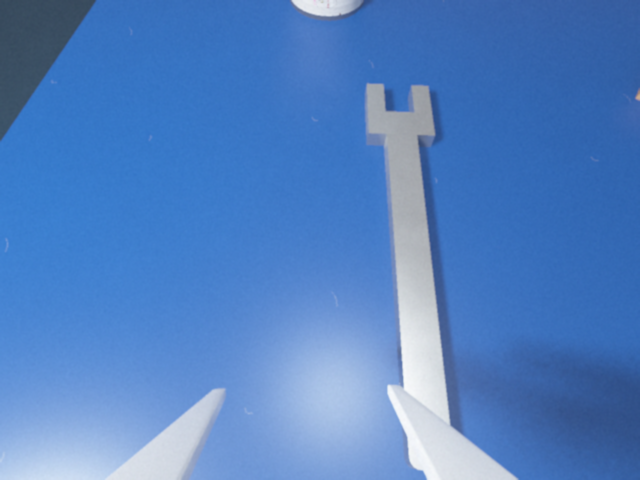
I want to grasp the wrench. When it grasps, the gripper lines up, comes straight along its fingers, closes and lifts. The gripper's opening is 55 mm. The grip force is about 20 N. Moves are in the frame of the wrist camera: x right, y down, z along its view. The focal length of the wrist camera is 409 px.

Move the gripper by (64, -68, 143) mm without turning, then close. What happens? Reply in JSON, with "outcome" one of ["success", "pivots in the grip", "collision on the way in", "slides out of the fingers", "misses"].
{"outcome": "success"}

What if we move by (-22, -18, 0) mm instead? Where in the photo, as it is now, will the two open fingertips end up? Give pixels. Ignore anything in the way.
(159, 339) and (322, 336)

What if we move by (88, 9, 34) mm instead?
(454, 383) and (582, 380)
